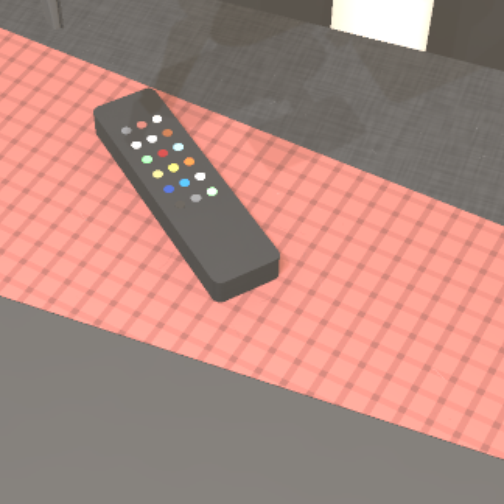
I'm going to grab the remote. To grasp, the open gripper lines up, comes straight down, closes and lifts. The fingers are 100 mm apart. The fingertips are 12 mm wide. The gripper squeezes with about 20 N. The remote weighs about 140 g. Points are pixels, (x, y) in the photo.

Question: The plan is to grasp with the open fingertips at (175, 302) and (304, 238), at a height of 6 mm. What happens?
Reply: It's held firmly, and lifts cleanly.
